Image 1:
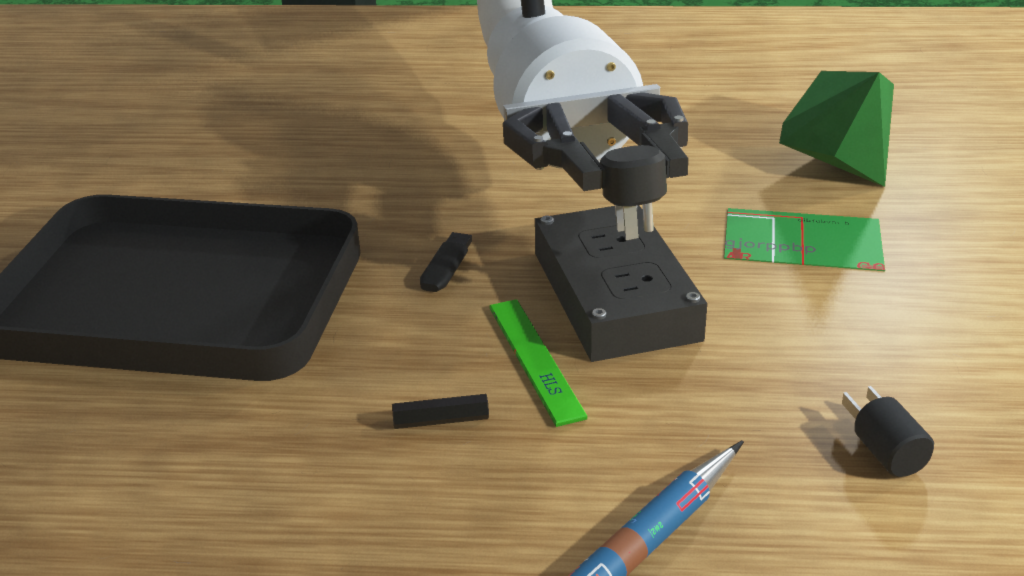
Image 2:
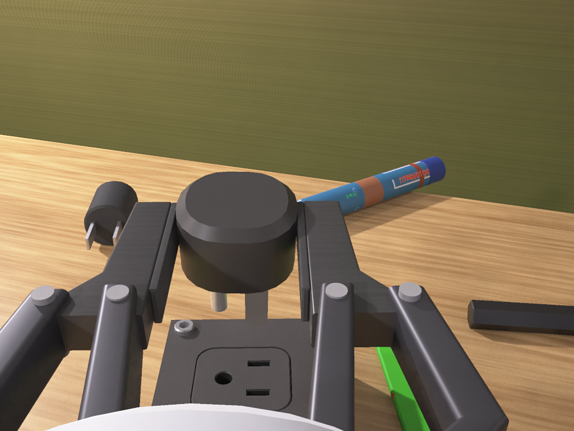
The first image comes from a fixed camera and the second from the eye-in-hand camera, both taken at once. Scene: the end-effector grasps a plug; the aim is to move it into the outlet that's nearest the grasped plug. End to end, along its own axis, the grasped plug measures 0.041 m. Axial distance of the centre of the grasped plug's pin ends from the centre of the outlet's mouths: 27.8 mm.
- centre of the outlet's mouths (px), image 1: [635, 280]
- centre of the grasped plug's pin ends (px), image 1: [637, 233]
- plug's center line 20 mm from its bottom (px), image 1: [634, 194]
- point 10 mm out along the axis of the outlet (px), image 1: [636, 263]
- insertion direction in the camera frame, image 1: [0.02, 0.83, 0.56]
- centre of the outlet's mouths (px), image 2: [242, 377]
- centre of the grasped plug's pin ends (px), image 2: [239, 307]
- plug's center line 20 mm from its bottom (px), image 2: [238, 258]
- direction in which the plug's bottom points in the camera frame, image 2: [-0.04, 0.76, 0.65]
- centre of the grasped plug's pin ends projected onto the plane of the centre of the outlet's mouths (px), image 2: [242, 377]
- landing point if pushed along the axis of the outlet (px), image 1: [635, 280]

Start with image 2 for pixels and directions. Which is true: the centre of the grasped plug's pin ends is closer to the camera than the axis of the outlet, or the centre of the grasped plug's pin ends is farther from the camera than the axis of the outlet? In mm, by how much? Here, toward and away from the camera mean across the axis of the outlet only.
0 mm

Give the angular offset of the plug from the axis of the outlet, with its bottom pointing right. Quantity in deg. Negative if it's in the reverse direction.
-1

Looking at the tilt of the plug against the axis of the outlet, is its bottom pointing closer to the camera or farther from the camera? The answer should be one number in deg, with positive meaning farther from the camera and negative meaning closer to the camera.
+12

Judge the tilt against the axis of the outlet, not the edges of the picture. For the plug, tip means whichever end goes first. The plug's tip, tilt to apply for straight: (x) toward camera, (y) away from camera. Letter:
x
